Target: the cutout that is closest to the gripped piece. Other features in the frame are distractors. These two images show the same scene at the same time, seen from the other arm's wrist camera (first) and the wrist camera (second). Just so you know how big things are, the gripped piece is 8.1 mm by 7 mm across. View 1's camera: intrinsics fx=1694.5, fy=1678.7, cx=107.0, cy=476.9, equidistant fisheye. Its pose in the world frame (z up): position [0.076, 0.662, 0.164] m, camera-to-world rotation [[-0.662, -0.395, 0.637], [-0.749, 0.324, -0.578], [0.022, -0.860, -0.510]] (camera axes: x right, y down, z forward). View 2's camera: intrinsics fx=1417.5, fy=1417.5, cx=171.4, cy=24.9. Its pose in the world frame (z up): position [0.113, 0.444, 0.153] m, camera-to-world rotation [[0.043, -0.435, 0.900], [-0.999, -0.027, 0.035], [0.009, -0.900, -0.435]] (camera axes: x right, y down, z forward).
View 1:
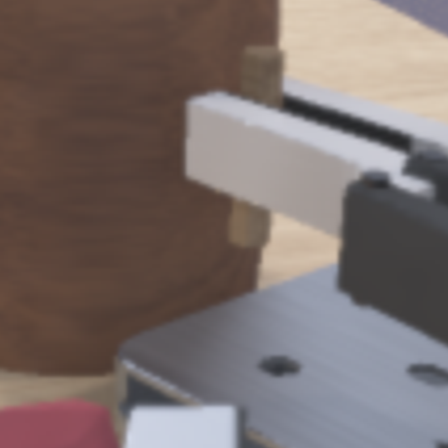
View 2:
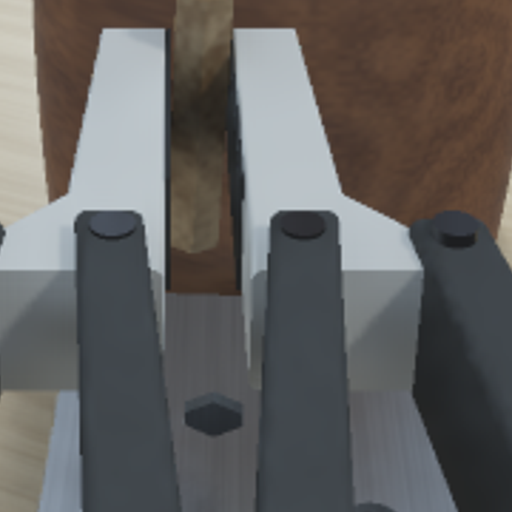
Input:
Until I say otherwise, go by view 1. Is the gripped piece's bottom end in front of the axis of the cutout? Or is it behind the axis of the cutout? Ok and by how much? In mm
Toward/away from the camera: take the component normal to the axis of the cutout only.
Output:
behind, 2 mm
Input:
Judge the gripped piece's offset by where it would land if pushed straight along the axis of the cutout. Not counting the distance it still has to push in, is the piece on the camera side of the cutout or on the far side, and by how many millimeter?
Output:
On the far side, 2 mm.
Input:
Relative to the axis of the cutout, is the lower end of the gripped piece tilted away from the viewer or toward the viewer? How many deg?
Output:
toward, 2°
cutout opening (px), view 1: (280, 365)
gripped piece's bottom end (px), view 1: (250, 240)
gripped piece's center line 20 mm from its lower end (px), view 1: (258, 139)
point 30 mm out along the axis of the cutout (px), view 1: (291, 222)
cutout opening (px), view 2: (213, 413)
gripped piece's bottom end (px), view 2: (191, 236)
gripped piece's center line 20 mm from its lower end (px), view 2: (198, 108)
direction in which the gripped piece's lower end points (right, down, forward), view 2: [-0.04, 0.90, 0.43]
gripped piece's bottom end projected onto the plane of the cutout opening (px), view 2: (189, 381)
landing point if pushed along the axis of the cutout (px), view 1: (242, 359)
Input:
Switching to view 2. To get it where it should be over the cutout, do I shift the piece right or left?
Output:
right
